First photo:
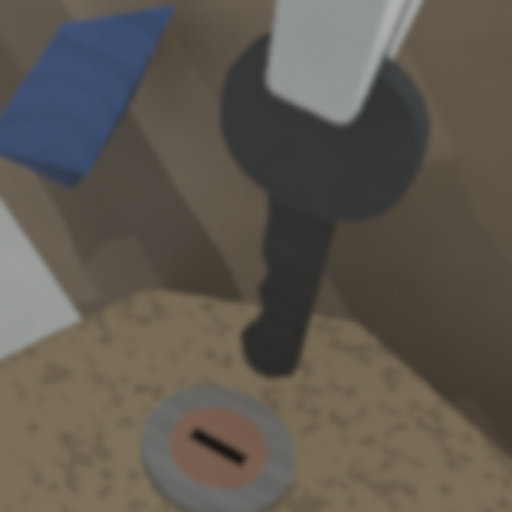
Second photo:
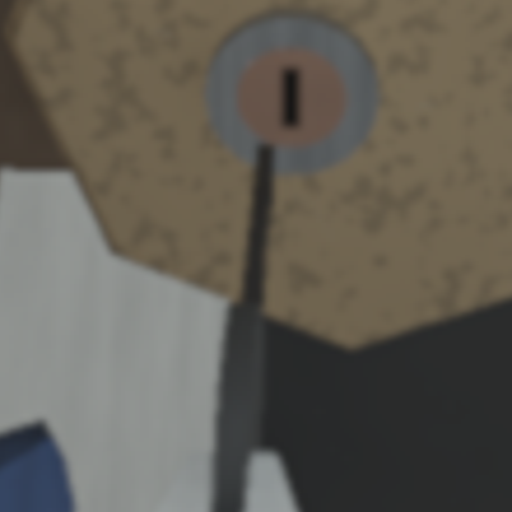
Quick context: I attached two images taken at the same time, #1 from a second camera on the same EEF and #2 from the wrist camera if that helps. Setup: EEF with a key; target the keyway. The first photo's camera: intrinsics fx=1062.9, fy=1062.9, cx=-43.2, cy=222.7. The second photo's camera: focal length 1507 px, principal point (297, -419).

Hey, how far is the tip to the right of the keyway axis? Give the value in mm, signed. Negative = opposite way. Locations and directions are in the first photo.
4.0
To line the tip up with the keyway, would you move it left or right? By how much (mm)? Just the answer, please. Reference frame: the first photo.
Left, 4.0 mm
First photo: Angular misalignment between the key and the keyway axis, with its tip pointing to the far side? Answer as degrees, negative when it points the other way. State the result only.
-0.1
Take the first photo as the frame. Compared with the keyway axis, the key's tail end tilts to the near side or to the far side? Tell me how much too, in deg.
Far side, 0.1 deg
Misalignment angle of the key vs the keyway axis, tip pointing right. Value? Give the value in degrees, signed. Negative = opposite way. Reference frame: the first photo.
0.0
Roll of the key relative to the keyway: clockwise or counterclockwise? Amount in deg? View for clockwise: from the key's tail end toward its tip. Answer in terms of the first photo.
Clockwise, 0.4 deg
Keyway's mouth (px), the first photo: (218, 447)
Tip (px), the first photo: (263, 370)
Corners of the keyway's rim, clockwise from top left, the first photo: (196, 426), (248, 456), (241, 467), (188, 437)
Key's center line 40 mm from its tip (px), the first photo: (312, 153)
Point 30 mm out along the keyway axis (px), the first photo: (242, 320)
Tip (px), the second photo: (267, 160)
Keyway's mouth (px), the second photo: (291, 97)
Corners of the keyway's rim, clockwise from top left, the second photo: (282, 66), (301, 66), (300, 128), (282, 128)
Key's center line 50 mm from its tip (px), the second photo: (233, 503)
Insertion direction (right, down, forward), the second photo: [0.04, -0.21, 0.98]
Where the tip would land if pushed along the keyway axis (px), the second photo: (275, 73)
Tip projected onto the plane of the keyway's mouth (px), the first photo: (245, 448)
